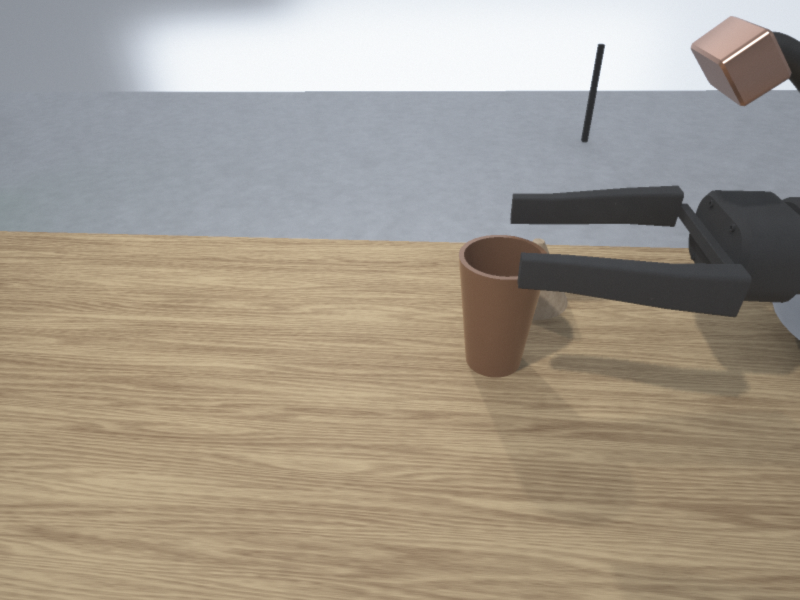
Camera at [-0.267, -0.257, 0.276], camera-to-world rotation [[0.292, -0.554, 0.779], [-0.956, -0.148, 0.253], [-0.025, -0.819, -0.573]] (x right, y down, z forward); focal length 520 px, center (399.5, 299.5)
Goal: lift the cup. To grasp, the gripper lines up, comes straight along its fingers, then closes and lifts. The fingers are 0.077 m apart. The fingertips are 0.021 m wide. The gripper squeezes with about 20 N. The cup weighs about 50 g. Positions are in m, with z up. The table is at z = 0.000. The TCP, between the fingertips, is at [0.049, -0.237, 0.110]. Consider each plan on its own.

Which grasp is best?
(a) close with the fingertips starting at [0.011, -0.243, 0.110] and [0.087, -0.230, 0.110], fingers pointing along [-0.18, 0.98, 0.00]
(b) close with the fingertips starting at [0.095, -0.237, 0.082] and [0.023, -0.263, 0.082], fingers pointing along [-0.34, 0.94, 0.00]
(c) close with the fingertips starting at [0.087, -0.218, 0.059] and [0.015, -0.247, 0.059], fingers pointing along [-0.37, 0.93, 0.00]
(c)

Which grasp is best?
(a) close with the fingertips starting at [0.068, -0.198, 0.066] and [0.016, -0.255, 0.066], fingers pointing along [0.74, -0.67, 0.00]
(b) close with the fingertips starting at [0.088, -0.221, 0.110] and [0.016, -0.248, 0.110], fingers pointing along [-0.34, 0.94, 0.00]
(a)
